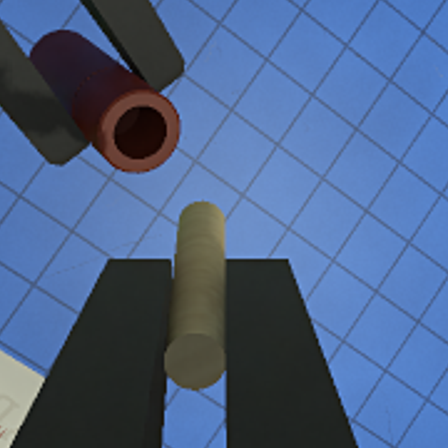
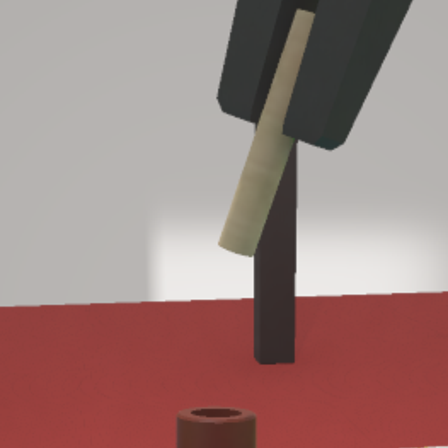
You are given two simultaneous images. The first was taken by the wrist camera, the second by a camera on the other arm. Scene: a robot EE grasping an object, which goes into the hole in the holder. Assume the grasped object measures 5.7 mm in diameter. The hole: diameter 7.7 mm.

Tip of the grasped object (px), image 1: [201, 223]
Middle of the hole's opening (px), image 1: [140, 132]
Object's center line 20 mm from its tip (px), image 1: [198, 293]
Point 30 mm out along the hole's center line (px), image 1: [218, 201]
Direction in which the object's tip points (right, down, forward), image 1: [0.00, -0.22, 0.98]
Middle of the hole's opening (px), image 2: [216, 412]
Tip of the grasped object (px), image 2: [235, 250]
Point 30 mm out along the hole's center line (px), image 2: [219, 209]
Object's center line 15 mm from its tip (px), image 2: [268, 154]
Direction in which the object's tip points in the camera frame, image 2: [-0.32, 0.91, 0.27]
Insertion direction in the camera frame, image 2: [-0.01, 1.00, 0.08]
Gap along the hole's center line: 24.3 mm
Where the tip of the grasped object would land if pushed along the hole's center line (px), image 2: [233, 408]
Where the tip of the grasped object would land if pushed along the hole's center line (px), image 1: [141, 165]
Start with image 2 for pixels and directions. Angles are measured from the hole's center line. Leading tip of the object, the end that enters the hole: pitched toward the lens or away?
Away
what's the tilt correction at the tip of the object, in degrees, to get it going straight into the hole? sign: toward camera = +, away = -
+11.7°
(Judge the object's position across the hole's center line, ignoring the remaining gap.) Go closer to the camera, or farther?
Closer.
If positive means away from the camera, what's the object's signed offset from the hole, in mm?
+3.9 mm
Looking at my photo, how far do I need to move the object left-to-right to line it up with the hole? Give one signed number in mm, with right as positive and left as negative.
-2.5 mm
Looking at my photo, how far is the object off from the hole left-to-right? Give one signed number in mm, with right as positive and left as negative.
+2.5 mm
